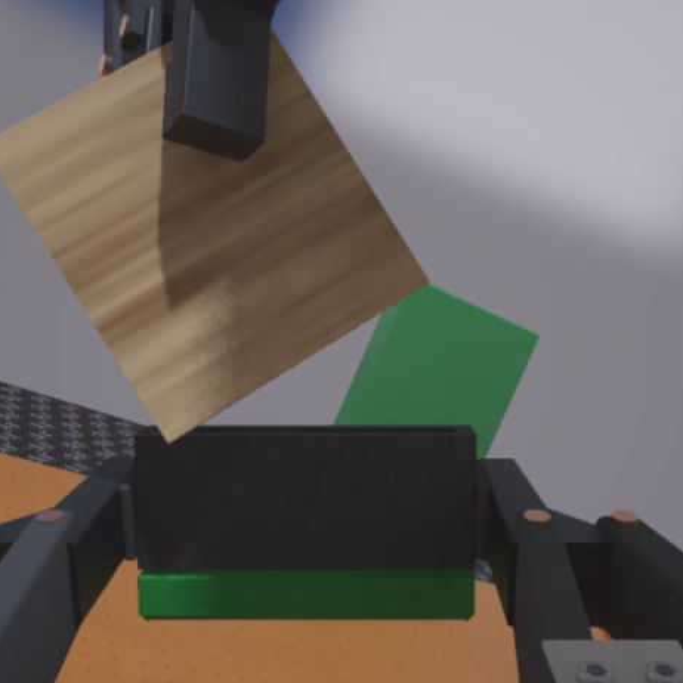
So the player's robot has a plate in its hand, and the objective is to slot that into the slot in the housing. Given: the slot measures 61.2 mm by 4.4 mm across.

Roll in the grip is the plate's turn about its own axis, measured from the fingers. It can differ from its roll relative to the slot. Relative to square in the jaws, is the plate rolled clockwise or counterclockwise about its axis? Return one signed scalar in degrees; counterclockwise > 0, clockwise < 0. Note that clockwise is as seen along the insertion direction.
-31

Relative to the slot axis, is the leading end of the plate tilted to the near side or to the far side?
near side

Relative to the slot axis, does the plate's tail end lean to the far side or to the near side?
far side

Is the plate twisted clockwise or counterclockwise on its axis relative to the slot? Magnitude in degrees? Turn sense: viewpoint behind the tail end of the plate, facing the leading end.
9° counterclockwise

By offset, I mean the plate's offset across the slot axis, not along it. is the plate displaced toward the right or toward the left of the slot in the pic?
toward the left

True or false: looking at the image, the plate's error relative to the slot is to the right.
False

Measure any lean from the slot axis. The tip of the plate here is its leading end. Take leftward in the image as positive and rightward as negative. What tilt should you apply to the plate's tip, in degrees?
31°

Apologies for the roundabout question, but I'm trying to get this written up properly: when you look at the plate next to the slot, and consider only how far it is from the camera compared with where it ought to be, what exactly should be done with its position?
Move it farther from the camera

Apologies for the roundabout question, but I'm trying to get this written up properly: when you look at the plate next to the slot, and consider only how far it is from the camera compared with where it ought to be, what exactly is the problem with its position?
It's too close to the camera
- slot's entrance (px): (307, 430)
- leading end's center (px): (302, 361)
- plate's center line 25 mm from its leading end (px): (234, 251)
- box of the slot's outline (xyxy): [157, 428, 455, 432]
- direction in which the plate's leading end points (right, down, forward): [0.53, 0.85, 0.00]
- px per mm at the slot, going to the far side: 0.9
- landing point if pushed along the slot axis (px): (303, 439)
